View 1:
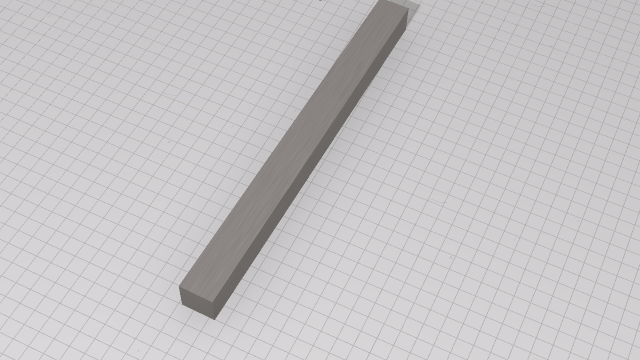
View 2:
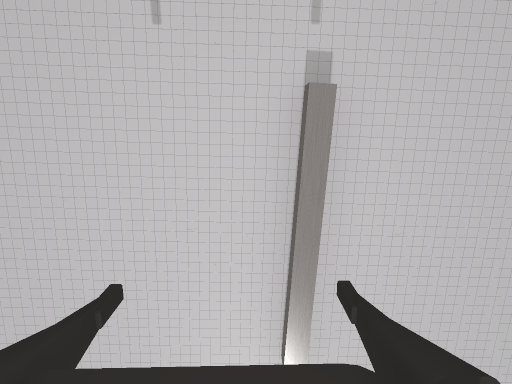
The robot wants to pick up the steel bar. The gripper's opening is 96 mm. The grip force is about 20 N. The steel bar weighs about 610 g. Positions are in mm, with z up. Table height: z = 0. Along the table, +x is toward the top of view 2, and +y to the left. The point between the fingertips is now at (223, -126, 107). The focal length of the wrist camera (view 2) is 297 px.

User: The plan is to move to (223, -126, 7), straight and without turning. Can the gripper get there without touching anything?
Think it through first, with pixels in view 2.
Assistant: Path of the gripper's tip: (230, 289) to (239, 221)
Height above the table: 107 mm to 7 mm
After 90 mm, a finger hits the steel bar at (309, 229).
Answer: No
